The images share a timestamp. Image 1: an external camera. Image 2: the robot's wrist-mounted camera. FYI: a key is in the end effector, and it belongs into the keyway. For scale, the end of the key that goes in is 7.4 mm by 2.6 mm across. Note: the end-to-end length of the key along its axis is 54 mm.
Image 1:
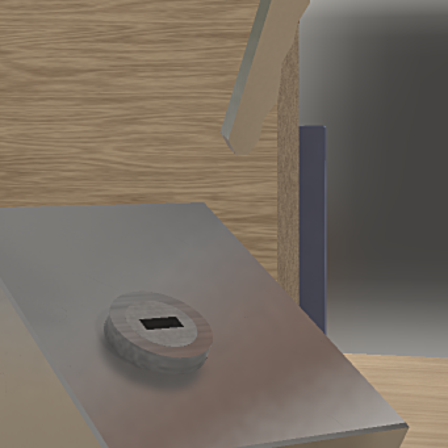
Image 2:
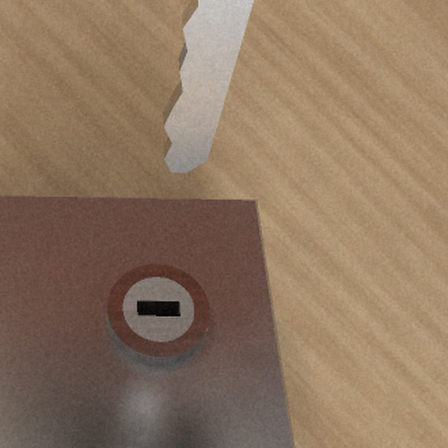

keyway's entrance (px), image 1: (161, 323)
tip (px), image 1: (238, 151)
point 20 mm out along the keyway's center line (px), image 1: (193, 230)
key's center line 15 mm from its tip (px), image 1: (263, 69)
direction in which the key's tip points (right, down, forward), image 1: [-0.21, 0.85, 0.48]
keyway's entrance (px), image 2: (158, 308)
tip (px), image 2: (177, 165)
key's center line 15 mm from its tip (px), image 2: (195, 95)
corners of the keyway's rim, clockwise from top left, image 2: (137, 300), (179, 301), (180, 316), (137, 315)
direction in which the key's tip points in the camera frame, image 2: [-0.08, 0.61, 0.79]
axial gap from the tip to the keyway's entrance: 38.2 mm
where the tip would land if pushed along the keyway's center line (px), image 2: (157, 290)
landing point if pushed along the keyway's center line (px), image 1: (172, 336)
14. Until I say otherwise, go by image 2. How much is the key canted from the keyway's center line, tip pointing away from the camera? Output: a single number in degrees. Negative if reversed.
-1
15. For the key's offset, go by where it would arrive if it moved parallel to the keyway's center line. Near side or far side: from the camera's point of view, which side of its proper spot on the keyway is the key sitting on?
Far side
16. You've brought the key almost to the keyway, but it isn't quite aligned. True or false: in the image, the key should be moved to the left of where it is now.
False
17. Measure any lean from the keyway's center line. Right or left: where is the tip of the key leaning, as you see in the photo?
left
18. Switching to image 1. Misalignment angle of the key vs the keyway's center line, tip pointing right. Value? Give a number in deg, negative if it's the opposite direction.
+2
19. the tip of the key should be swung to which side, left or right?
left
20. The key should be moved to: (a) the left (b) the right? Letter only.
a
